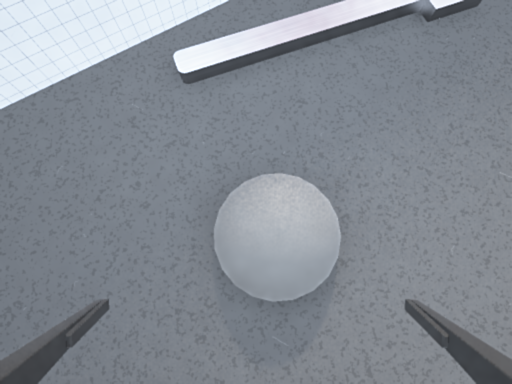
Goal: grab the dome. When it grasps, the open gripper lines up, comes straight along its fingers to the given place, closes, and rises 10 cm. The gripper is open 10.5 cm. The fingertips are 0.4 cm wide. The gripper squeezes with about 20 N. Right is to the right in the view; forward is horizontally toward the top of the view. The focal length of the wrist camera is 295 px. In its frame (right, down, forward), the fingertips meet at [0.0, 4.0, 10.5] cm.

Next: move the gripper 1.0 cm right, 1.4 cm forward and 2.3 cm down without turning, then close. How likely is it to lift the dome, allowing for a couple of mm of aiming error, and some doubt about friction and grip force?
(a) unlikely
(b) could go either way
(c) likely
a

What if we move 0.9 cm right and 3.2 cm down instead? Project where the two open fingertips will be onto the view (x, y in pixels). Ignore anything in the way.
[162, 300] and [391, 300]

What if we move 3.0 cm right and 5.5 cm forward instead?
[201, 161] and [454, 161]

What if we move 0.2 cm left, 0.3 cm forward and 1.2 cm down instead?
[119, 293] and [381, 293]

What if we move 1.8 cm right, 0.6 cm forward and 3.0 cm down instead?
[182, 286] and [411, 286]

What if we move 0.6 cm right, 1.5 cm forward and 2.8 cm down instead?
[156, 267] and [383, 267]
